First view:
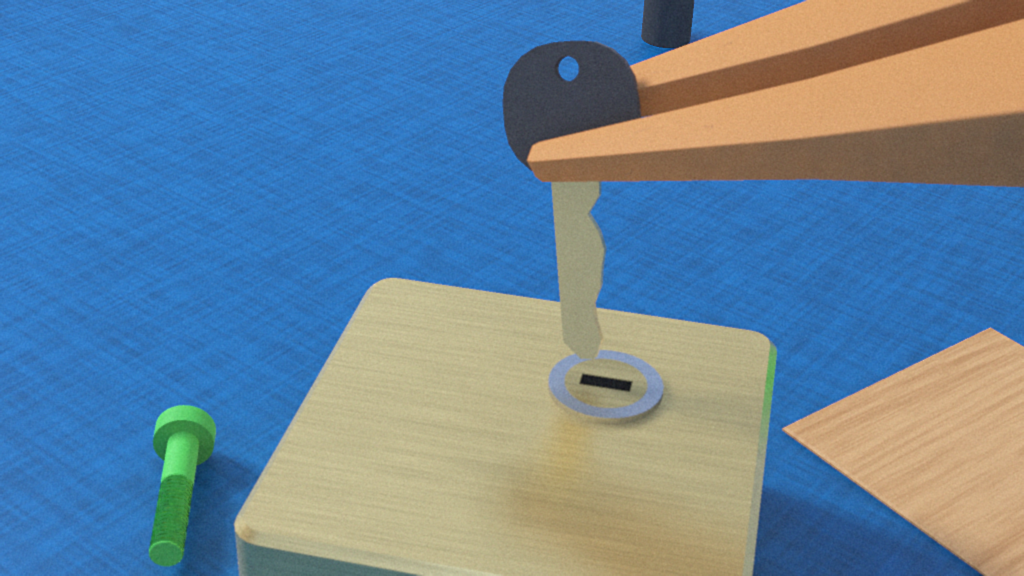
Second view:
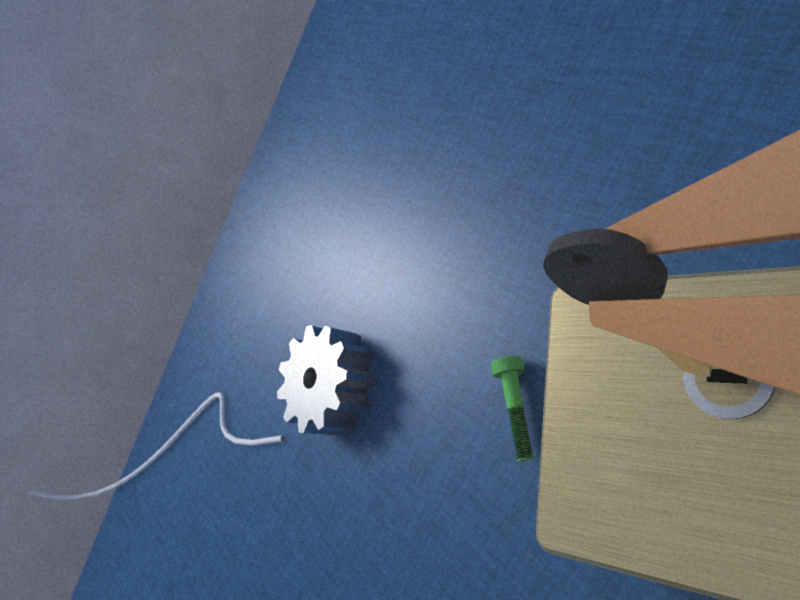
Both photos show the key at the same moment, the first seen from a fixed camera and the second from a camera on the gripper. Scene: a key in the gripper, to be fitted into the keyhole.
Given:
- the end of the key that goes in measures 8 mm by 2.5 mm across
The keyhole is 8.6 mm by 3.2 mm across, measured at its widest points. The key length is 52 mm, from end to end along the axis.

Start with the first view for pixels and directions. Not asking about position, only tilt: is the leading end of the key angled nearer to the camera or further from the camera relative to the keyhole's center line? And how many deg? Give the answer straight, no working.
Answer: Nearer, 23.2 degrees
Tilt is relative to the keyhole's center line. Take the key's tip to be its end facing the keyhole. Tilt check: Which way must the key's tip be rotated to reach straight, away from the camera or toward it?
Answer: The tip must be rotated 23.2° away from the camera.
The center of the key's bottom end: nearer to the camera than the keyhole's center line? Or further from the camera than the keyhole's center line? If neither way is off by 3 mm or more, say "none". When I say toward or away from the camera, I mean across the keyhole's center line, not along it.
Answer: none
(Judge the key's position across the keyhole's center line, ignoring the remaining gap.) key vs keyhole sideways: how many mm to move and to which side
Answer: 3.1 mm, right
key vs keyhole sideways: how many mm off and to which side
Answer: 3.1 mm, left
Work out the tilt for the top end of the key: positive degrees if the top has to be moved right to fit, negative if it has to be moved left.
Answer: +8.6°
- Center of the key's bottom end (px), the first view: (589, 357)
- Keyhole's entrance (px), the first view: (605, 382)
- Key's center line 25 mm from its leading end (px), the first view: (578, 208)
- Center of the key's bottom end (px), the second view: (705, 371)
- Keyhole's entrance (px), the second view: (726, 376)
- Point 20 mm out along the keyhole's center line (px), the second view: (697, 364)
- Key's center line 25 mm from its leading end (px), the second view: (647, 314)
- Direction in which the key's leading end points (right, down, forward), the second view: [0.72, 0.54, 0.44]
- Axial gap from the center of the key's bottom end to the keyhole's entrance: 4.4 mm
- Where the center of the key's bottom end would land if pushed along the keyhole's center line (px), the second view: (712, 374)
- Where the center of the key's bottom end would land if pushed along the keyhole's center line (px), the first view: (587, 378)
